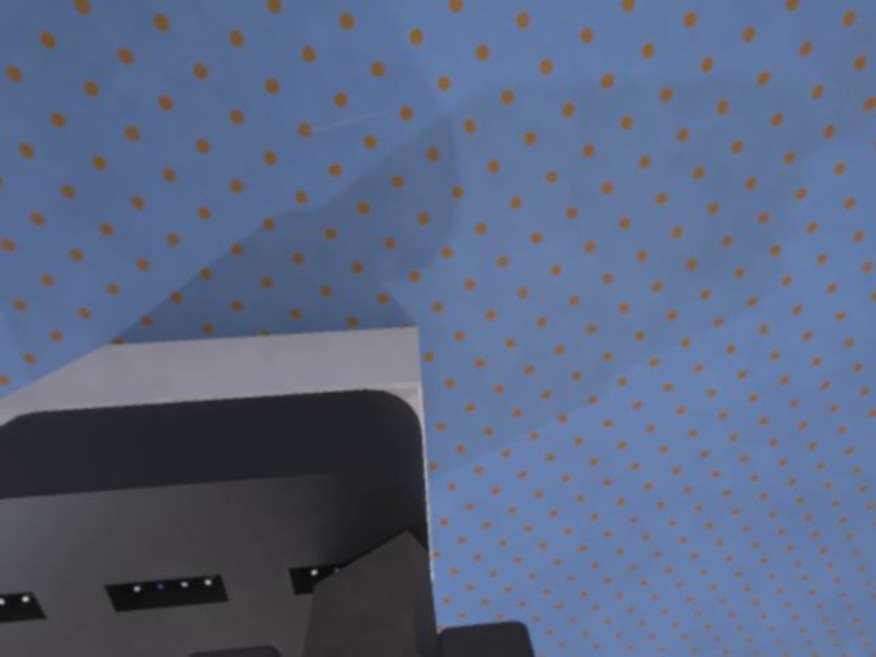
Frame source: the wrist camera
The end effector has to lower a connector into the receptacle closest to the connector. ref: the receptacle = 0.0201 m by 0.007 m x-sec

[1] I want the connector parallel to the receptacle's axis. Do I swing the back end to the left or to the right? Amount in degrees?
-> Left, 3°

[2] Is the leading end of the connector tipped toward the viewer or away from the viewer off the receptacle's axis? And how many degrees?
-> Away, 1°

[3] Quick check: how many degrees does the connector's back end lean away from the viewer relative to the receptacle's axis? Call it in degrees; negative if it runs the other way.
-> -1

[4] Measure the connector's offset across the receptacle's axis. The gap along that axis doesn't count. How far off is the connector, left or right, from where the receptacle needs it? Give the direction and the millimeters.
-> 4.2 mm right

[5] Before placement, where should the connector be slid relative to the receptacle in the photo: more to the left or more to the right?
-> It should be slid more to the left.

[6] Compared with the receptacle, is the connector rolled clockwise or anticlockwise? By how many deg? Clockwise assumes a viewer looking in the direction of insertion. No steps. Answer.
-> Anticlockwise, 29°

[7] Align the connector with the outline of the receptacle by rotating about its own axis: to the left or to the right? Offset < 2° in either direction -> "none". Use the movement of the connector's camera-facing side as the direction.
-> Right

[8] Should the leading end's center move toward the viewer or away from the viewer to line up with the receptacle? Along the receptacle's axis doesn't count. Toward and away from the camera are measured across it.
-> Away

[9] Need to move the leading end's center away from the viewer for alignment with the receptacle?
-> Yes

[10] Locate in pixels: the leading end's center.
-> (371, 567)

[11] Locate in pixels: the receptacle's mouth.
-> (347, 576)

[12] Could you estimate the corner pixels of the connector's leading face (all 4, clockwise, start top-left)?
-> (315, 583), (407, 529), (428, 551), (337, 603)

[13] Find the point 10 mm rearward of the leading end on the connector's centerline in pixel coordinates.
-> (369, 625)

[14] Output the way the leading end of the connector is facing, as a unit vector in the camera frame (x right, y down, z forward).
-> [-0.13, -0.33, 0.94]

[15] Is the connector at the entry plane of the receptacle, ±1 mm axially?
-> Yes

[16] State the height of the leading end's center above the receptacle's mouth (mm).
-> 0.7 mm

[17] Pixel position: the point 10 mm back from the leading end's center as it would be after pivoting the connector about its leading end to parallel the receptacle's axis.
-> (366, 625)

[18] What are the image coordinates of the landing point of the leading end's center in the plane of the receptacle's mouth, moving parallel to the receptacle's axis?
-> (372, 563)

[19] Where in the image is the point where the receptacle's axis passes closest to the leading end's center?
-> (346, 580)
